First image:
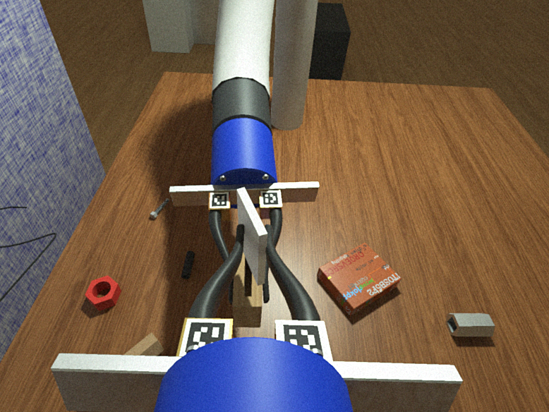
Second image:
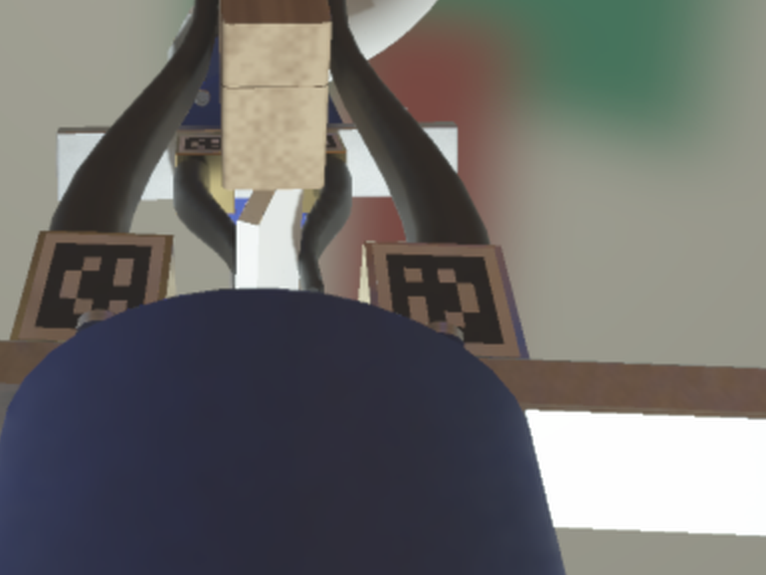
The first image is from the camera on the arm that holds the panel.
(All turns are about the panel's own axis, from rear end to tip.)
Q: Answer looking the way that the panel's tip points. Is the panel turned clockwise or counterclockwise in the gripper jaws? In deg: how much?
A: Counterclockwise, 22°
